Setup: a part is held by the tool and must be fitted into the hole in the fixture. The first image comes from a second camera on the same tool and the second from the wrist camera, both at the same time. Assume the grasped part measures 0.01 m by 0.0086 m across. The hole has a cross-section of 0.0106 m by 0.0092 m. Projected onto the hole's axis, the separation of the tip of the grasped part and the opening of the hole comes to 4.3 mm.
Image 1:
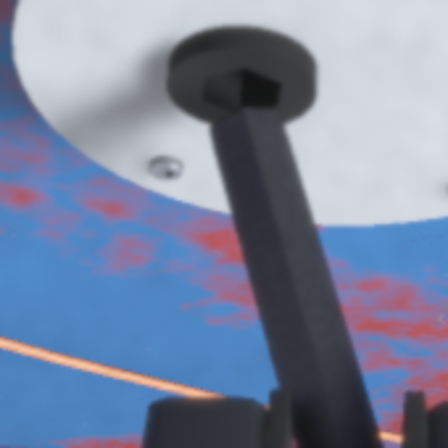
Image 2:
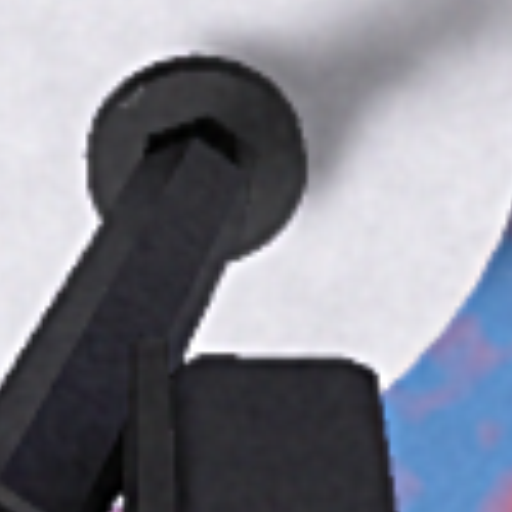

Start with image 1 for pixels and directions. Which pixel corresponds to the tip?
[244, 125]
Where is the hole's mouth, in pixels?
[241, 92]
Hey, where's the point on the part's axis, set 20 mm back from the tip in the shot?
[288, 276]
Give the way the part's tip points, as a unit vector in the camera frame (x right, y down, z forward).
[-0.27, -0.87, 0.40]
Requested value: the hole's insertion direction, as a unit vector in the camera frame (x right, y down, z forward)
[0.01, -0.90, 0.44]
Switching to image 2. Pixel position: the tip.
[194, 191]
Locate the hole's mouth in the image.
[196, 172]
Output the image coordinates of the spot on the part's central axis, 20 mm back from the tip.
[129, 309]
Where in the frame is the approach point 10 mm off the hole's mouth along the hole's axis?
[204, 231]
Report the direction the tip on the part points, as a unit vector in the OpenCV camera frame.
[0.31, -0.36, 0.88]
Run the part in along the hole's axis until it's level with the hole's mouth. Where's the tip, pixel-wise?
[190, 166]
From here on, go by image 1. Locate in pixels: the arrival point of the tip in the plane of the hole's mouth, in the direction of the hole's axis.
[246, 94]
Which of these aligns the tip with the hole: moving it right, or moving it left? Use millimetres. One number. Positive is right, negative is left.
-0.5
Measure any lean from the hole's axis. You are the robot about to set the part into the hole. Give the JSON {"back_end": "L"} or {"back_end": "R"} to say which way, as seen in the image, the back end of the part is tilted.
{"back_end": "R"}
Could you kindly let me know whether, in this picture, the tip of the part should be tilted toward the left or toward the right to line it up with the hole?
The tip should be tilted toward the right.
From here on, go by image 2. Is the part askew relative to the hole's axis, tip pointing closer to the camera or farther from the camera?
Farther
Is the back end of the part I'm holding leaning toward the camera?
Yes.
